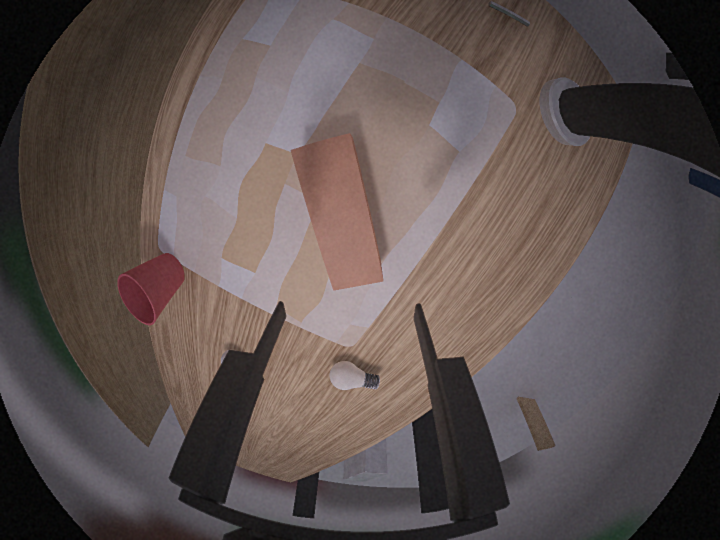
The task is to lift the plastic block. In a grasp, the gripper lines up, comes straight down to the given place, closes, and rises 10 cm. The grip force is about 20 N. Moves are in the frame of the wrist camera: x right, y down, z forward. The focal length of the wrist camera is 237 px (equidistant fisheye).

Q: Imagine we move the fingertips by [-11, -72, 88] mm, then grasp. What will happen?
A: It's held firmly, and lifts cleanly.
